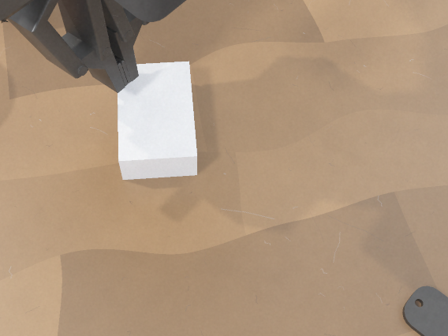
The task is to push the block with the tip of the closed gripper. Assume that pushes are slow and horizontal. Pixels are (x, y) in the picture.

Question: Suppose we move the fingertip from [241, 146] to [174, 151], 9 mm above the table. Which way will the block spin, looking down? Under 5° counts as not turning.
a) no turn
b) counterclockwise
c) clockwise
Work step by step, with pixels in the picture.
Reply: In the picture, it goes mostly left.
The center of mass is at [156, 119].
The push's line passes below the center of mass.
Pushing left, below the center of mass, turns it clockwise.
Answer: c
